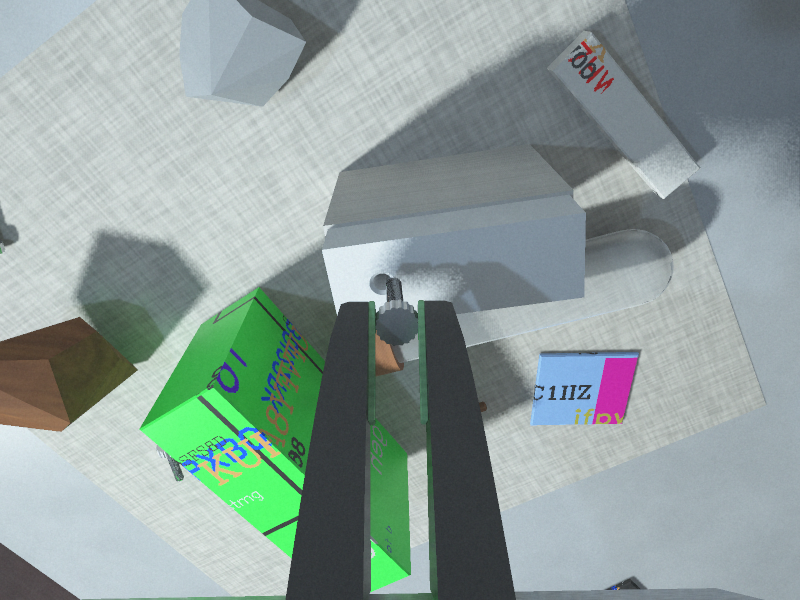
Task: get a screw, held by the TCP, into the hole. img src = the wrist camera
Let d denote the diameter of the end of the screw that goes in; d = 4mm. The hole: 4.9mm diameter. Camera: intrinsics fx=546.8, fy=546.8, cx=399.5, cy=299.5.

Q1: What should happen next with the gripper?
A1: Move the screw 3 mm to the left and 2 mm away from the viewer. Then push it straight in.

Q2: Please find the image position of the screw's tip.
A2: (393, 284)

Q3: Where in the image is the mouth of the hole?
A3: (382, 283)

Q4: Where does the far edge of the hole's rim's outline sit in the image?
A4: (382, 291)

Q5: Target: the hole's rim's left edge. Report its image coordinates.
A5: (373, 283)

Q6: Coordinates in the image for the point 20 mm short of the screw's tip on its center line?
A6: (396, 322)

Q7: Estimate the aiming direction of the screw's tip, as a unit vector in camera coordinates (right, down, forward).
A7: [-0.05, -0.45, 0.89]

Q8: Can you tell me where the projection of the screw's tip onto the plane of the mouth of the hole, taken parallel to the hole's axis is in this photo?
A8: (393, 277)

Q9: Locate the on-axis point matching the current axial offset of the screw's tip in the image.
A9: (382, 290)
